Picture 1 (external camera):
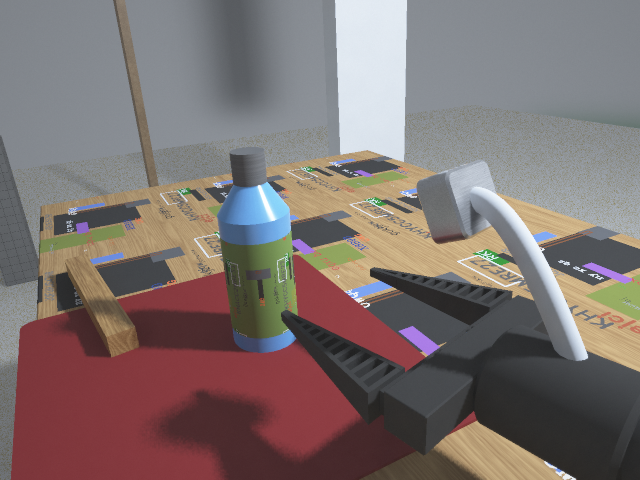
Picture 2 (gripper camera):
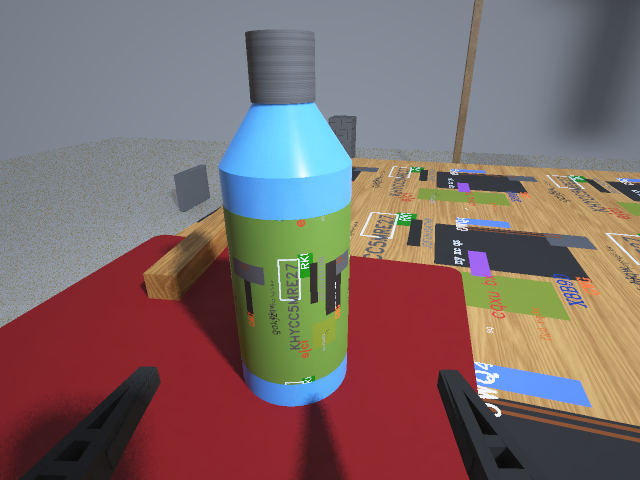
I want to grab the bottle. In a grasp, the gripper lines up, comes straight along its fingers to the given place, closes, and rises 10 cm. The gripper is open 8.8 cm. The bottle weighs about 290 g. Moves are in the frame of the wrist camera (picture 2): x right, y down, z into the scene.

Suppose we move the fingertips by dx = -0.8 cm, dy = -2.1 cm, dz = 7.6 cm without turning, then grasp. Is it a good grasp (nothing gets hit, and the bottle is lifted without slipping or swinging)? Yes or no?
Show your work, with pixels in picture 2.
Open fingertips: (205, 281) and (375, 281)
Their height above the table: 6.0 cm
Way in: clear.
The fingers overlap it by 2.6 cm from their tips.
Width at the pads: 5.9 cm
Once gripped, the pads press on it about 5° from head-on.
Weight: about 290 g
Center of mass: (290, 257)
The pads can hold that.
Answer: Yes
